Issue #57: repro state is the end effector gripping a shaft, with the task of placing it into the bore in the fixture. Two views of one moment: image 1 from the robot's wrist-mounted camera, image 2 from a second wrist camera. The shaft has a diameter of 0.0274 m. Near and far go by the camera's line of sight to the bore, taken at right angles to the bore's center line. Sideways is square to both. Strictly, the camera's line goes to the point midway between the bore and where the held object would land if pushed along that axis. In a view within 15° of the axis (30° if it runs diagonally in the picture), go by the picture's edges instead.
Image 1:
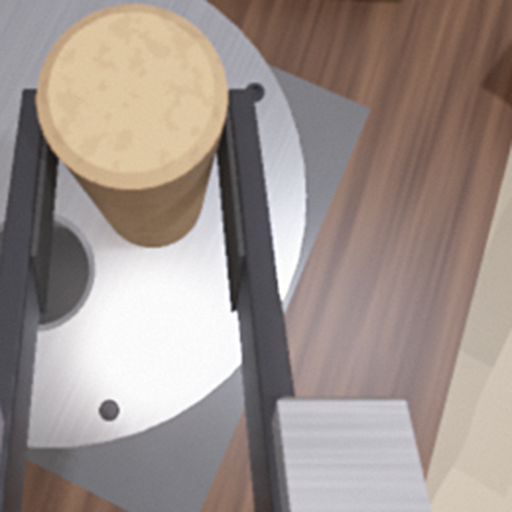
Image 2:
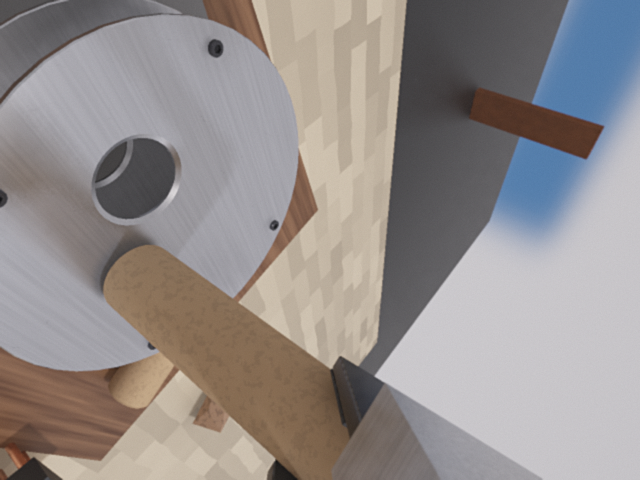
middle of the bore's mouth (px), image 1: [35, 270]
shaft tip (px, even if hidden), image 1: [153, 198]
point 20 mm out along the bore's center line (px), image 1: [24, 263]
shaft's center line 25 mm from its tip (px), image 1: [150, 185]
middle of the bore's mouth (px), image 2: [140, 181]
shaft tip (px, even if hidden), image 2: [137, 275]
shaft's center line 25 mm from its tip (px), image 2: [178, 309]
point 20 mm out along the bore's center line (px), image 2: [177, 206]
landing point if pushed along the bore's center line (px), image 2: [134, 273]
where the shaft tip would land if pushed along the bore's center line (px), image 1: [153, 199]
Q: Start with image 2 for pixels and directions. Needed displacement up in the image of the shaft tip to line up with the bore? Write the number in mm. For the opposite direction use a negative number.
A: +26.4
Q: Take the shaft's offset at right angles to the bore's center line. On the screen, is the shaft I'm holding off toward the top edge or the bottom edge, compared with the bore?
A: bottom
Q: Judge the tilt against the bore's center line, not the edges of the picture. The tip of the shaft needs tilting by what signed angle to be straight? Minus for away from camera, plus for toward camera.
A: +2°
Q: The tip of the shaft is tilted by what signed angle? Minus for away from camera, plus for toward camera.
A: -2°
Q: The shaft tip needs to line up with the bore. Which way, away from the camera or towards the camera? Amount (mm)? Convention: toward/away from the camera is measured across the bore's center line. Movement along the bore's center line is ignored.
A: 26.4 mm towards
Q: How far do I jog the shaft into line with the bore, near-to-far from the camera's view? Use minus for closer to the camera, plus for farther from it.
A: -26.4 mm
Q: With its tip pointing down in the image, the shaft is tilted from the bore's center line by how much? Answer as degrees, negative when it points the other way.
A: +1
